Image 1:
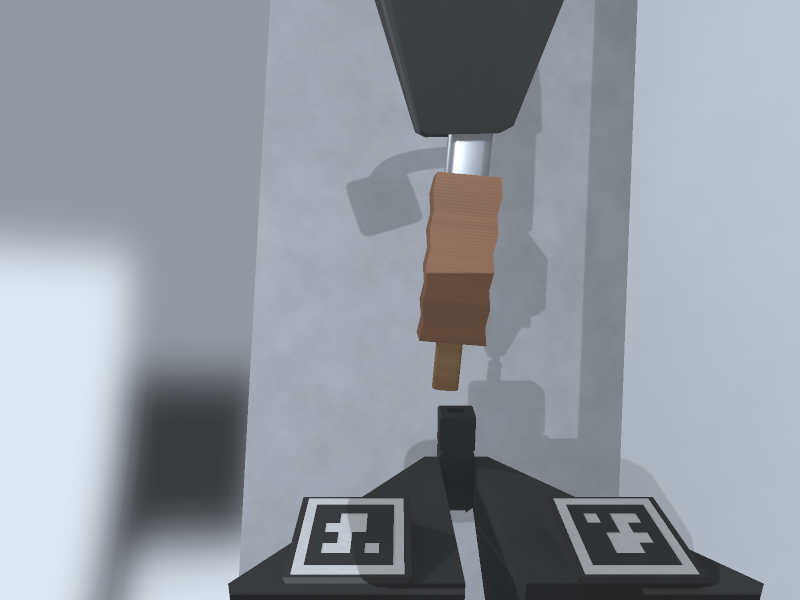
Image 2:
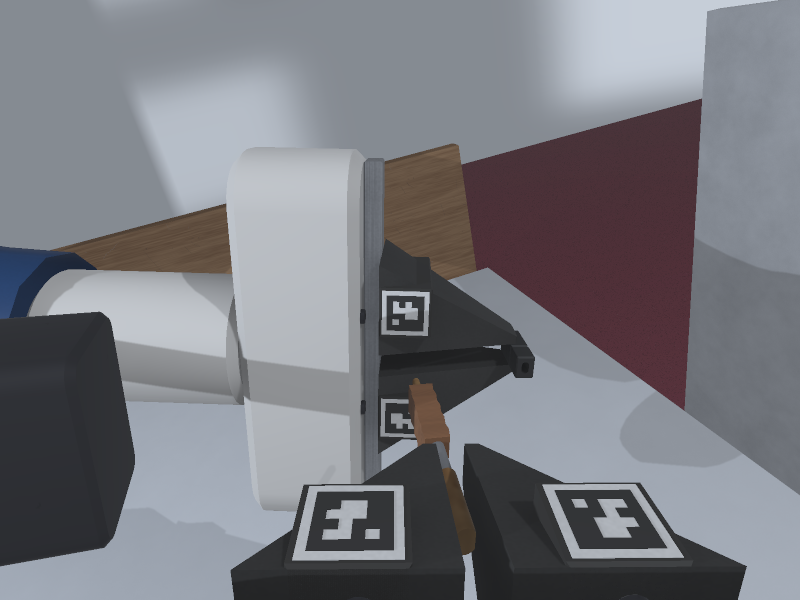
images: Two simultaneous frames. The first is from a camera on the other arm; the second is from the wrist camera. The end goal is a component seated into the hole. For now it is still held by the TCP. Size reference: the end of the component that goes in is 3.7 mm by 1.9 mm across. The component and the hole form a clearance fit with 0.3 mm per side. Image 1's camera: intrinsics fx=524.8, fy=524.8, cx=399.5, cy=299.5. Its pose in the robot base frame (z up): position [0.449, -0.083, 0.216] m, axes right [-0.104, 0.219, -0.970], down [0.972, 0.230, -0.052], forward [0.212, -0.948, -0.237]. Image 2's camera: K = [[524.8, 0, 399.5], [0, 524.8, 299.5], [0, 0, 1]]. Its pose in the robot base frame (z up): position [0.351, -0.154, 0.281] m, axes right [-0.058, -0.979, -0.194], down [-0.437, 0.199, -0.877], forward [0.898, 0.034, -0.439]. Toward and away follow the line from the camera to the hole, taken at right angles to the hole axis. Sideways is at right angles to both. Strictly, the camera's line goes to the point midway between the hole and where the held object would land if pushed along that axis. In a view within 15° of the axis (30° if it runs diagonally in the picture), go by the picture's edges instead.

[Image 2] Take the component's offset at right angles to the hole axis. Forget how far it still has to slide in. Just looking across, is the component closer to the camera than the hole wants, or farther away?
closer
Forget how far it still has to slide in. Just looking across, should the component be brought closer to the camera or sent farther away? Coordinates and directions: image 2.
farther away
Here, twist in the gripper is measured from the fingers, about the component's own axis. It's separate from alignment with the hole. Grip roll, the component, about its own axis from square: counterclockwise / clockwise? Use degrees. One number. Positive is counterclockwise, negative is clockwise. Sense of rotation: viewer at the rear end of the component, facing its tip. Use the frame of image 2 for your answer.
0
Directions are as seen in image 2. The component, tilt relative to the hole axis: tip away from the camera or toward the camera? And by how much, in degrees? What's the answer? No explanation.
Toward, 7 degrees
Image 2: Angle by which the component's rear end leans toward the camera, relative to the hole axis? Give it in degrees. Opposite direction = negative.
-7
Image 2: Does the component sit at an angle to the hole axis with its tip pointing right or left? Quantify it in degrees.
Left, 4 degrees
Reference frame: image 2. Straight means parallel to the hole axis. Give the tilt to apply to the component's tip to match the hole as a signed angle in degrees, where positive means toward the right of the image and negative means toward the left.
+4°
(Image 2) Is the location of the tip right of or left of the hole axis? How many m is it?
Left, 0.034 m
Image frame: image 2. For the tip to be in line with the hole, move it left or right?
Right
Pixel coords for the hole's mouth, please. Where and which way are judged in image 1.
[456, 410]
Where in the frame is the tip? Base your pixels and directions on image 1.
[444, 388]
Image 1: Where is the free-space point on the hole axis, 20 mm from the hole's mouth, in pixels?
[458, 323]
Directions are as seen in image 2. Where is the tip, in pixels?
[415, 383]
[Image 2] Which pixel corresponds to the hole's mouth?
[525, 367]
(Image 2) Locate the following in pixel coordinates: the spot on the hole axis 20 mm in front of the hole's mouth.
[542, 398]
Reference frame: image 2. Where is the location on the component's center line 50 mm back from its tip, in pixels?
[458, 520]
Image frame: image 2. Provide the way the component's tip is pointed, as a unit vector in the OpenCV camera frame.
[-0.15, -0.42, 0.90]
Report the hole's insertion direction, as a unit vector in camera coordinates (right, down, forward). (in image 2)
[-0.04, -0.34, 0.94]
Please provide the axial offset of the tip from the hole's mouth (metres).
0.022 m
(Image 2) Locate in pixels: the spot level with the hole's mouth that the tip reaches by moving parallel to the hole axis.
[411, 350]
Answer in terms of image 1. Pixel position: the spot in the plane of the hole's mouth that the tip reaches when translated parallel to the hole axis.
[441, 523]
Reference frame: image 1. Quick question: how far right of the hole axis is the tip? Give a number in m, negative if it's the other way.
-0.002
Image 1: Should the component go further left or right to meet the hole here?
right
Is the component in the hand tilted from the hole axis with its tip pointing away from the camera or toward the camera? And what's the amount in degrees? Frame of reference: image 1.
Toward, 7 degrees
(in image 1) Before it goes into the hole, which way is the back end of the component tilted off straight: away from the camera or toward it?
The back end is tilted 7° away from the camera.
